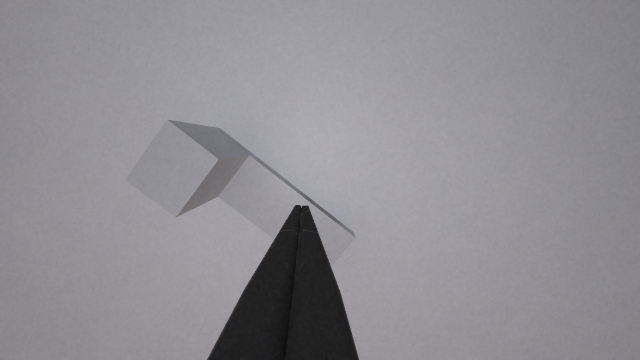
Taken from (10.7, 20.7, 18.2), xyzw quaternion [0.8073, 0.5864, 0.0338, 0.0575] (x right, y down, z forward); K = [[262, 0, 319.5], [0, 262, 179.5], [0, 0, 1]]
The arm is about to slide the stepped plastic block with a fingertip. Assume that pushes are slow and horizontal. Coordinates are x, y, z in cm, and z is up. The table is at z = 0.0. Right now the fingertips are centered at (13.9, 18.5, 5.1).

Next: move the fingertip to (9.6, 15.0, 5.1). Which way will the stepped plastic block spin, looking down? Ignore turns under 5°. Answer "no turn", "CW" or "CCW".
CCW

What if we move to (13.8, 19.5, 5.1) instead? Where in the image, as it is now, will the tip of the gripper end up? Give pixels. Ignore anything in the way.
(318, 208)

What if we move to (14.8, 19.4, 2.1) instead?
(324, 212)

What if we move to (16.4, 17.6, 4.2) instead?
(302, 258)
